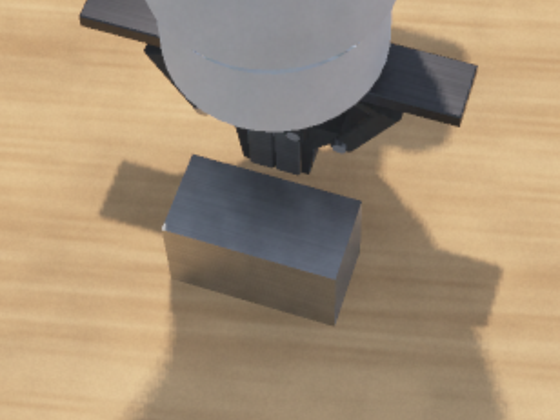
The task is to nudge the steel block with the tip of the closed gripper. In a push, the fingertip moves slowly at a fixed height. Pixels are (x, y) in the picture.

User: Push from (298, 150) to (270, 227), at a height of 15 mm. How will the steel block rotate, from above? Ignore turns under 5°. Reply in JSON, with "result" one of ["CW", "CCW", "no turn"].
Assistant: {"result": "no turn"}
